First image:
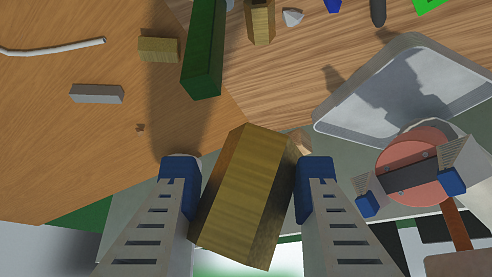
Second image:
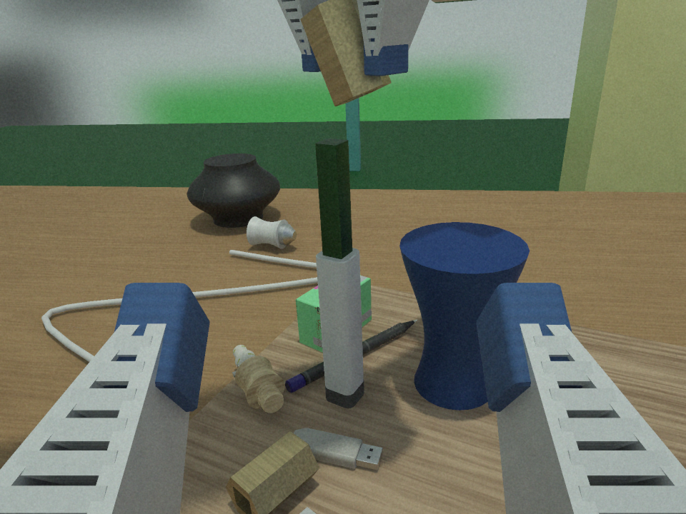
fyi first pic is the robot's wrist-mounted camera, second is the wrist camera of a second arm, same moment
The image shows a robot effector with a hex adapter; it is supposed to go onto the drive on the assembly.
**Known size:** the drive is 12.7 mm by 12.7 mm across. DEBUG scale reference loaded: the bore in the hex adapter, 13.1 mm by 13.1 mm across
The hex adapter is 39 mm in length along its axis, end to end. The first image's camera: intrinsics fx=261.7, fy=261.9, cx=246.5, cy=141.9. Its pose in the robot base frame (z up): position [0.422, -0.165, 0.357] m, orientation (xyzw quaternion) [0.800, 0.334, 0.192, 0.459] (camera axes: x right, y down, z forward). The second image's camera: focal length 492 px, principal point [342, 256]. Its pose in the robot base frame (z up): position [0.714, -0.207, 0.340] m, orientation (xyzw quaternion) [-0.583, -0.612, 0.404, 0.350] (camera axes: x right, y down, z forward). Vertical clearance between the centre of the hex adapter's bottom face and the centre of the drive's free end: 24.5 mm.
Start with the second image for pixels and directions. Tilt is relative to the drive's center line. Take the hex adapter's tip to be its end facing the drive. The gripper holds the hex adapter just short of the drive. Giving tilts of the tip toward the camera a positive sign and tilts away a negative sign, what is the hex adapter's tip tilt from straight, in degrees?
+10.3°

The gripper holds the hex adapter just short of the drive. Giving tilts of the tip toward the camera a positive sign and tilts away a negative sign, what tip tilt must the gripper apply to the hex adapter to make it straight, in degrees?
-10.3°

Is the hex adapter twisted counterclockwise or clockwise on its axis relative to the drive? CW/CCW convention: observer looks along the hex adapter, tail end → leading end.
Clockwise

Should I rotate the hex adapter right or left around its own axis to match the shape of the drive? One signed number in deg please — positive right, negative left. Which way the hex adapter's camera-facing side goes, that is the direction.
17.9

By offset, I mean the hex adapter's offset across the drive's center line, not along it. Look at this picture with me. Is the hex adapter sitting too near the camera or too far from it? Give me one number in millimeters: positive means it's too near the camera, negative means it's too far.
+20 mm

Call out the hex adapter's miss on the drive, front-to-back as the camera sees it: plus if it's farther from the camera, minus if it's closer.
-20 mm

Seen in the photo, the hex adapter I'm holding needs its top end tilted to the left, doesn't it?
No

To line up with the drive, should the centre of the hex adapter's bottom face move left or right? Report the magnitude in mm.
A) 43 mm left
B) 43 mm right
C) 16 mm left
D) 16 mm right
C

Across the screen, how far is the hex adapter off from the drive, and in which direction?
16 mm to the right

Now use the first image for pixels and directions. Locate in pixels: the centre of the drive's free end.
[200, 88]

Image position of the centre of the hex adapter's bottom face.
[266, 142]

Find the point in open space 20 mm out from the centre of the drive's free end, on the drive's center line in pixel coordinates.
[195, 130]

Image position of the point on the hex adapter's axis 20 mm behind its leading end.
[246, 195]

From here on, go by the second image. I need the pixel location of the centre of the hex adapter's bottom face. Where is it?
[363, 94]

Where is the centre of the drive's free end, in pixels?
[331, 141]

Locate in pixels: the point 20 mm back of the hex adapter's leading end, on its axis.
[346, 50]

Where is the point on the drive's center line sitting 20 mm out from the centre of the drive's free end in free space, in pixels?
[329, 100]

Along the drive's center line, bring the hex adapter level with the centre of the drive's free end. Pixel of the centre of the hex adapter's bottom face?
[364, 149]

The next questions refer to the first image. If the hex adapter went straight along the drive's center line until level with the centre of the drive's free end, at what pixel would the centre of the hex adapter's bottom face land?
[263, 90]

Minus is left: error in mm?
25 mm

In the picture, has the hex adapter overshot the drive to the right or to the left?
It has overshot to the right.
